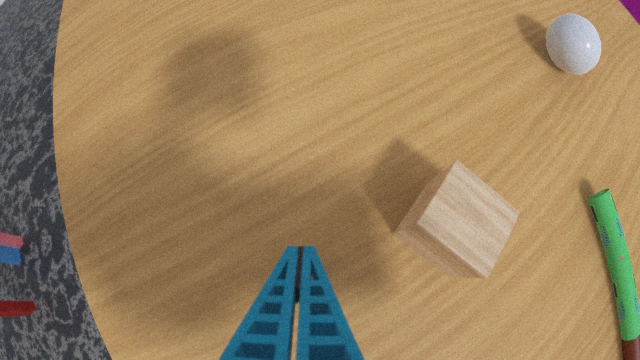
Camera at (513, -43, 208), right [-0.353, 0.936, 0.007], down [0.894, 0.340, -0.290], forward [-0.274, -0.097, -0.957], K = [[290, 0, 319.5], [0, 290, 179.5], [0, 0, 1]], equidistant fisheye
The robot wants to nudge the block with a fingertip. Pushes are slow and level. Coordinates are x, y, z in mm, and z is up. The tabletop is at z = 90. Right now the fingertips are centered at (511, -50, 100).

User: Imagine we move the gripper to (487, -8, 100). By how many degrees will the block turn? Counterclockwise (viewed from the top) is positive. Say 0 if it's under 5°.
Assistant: -6
